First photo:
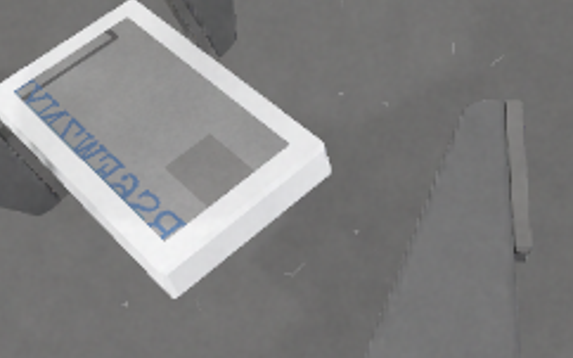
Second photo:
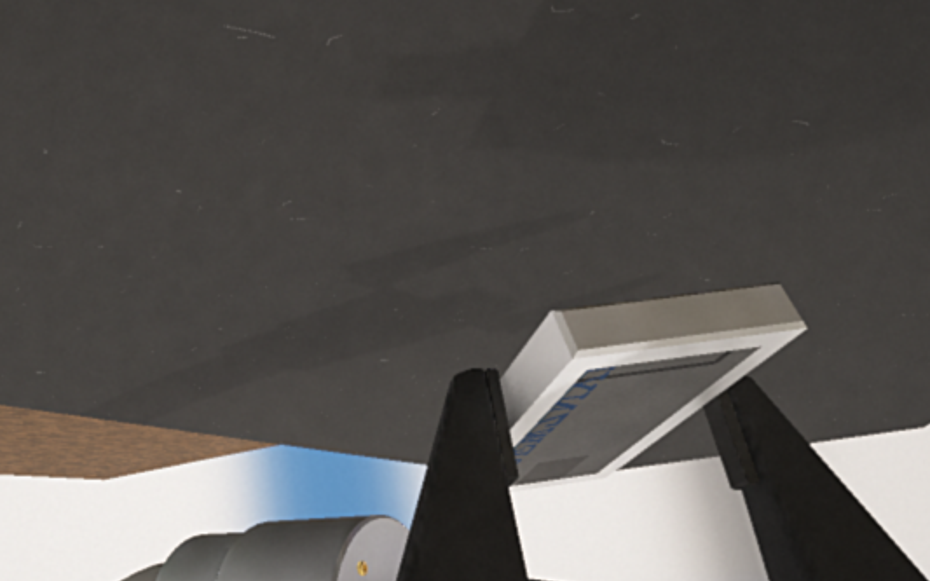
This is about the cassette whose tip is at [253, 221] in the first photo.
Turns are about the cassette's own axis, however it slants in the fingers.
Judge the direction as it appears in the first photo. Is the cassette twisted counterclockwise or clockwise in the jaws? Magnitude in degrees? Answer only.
9° clockwise

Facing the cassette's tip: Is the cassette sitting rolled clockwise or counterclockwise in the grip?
Clockwise

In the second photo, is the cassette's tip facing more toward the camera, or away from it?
Away
